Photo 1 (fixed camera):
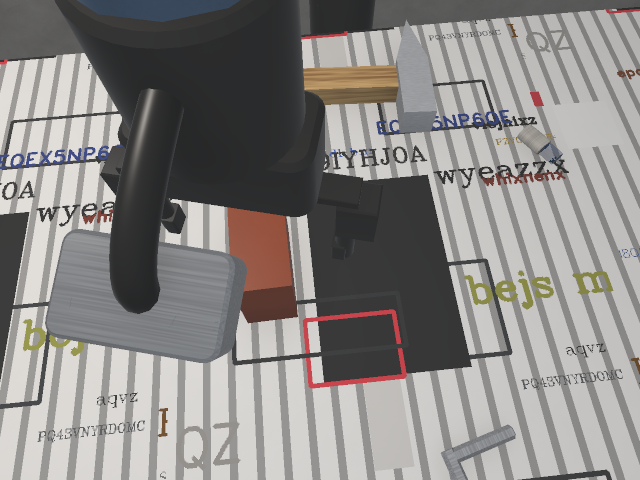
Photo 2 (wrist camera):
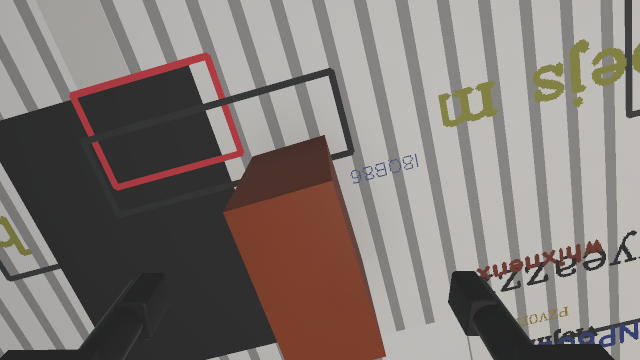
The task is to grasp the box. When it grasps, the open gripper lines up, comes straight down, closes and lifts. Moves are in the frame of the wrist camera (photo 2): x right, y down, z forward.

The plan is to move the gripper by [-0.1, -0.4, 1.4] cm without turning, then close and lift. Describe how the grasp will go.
It's held firmly, and lifts cleanly.

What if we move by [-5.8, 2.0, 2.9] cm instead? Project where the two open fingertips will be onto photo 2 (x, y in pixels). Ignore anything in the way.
[57, 318] and [293, 316]

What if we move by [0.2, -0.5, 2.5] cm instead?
[196, 259] and [435, 258]

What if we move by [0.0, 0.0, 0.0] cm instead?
[167, 289] and [449, 288]

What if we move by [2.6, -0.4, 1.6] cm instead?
[247, 268] and [499, 267]

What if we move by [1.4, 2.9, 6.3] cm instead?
[242, 311] and [435, 309]
